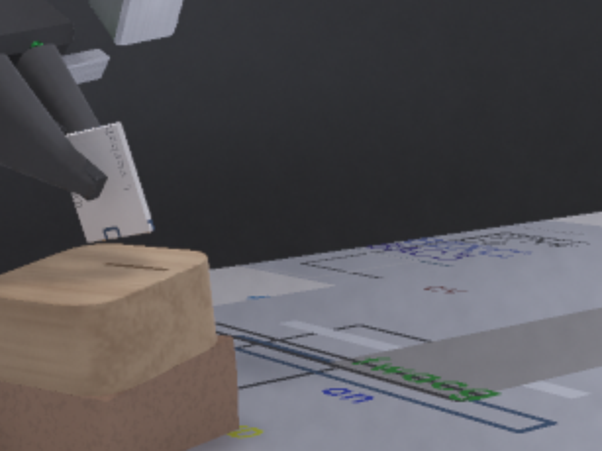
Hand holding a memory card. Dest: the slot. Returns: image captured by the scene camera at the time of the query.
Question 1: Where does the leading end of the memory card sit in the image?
(120, 236)
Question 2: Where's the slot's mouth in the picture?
(135, 266)
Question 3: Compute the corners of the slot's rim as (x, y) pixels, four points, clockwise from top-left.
(101, 264), (107, 262), (170, 268), (164, 271)
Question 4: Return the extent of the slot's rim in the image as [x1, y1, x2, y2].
[101, 262, 170, 271]
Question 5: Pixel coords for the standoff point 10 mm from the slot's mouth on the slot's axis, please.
(131, 233)
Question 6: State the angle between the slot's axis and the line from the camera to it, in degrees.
76 degrees
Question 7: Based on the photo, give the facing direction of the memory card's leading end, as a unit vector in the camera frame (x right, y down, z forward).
[0.30, 0.94, 0.17]
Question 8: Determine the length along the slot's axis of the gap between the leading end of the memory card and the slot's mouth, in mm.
10.0 mm
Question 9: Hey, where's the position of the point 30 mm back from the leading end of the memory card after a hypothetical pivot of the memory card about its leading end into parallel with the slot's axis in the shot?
(107, 133)
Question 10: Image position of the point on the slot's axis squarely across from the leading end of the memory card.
(131, 233)
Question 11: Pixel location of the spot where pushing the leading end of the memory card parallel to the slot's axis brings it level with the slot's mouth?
(124, 269)
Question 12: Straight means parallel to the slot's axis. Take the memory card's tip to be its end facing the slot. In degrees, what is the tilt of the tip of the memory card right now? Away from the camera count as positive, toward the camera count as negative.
-3°
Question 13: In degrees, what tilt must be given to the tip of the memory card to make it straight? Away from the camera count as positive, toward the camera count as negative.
+3°
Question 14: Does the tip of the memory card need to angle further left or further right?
Further left
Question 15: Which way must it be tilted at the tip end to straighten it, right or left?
left
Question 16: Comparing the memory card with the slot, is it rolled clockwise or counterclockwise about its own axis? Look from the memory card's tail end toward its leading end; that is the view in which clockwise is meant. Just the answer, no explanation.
Counterclockwise
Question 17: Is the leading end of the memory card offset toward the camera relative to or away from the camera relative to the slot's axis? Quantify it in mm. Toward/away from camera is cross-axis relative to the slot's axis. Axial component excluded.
Unclear from this view: probably between 8.0 mm toward and 2.0 mm away. I'd look again from closer, or from another side.
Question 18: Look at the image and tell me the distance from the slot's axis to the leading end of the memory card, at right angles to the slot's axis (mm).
3.7 mm
